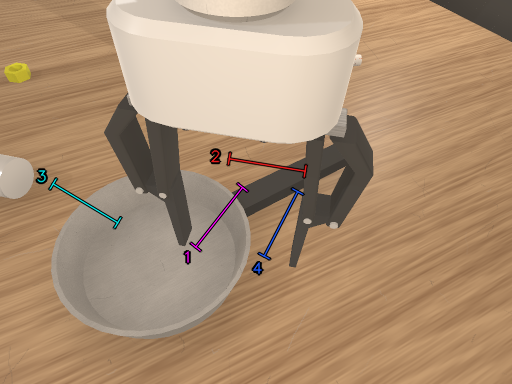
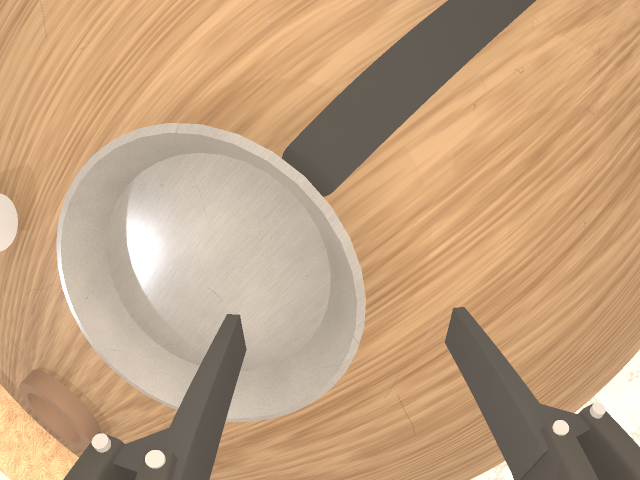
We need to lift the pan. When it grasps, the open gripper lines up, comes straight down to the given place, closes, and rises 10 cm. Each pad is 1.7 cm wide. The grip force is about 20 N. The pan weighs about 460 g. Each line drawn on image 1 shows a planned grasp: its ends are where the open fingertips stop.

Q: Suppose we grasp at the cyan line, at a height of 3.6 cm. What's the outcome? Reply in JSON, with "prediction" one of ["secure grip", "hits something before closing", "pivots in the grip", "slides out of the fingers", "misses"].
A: {"prediction": "misses"}
